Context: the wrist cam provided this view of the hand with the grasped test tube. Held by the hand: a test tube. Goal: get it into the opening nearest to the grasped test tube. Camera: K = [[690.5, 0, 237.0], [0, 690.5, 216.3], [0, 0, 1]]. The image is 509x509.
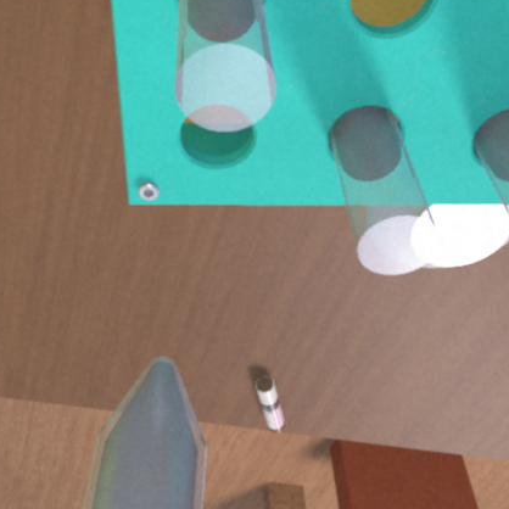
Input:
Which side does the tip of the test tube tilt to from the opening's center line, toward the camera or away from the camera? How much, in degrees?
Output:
0 degrees

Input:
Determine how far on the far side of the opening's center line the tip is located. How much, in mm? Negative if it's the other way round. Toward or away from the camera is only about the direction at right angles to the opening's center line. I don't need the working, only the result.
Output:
0

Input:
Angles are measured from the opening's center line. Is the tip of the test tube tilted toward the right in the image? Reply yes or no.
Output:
yes

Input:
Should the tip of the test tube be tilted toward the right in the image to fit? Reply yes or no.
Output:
no
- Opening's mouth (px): (216, 137)
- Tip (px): (163, 364)
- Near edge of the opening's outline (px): (217, 106)
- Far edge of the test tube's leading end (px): (163, 371)
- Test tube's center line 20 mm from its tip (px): (147, 476)
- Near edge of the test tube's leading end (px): (162, 356)
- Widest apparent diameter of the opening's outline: 74 px
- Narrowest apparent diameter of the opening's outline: 60 px
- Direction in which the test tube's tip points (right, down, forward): [0.03, -0.66, 0.75]

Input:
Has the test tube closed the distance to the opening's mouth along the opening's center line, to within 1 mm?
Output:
No
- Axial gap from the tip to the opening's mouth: 66 mm
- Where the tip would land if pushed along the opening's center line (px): (173, 137)
